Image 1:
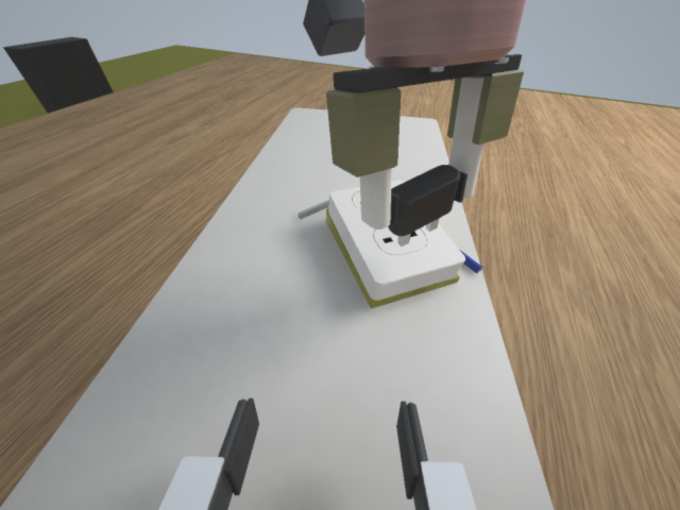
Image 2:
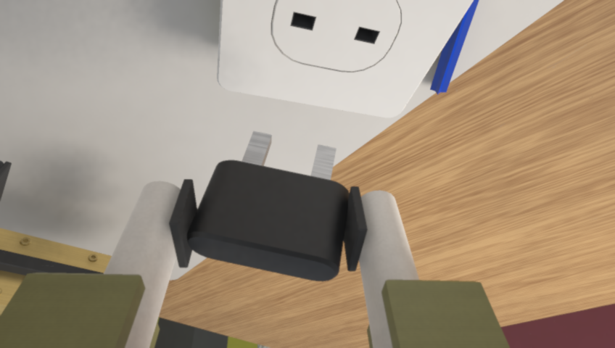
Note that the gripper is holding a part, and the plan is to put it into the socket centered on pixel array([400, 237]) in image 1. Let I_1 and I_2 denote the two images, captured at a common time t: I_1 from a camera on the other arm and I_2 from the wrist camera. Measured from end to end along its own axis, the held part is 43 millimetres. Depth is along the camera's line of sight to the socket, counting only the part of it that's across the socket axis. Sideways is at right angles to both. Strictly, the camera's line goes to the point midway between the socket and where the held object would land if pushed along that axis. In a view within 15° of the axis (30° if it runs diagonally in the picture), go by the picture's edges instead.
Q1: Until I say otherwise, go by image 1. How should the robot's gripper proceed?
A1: Tilt the part's back end 9° right and 7° to the far side, pivoting on its tip. Twist it 8° clockwise, as seen from its back end. Shift the part 11.3 mm left and 24.7 mm to the far side. Then slide it straight in.
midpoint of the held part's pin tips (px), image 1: (417, 236)
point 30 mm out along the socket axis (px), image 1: (409, 207)
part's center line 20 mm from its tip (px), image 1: (420, 214)
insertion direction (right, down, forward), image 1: [-0.07, 0.64, 0.77]
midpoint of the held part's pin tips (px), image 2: (294, 142)
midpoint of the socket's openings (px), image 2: (335, 28)
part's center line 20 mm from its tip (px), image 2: (281, 190)
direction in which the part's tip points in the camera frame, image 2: [0.18, -0.78, 0.60]
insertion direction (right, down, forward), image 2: [-0.02, -0.83, 0.56]
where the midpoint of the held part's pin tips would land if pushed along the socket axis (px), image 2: (295, 82)
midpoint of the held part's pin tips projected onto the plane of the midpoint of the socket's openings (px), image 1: (407, 264)
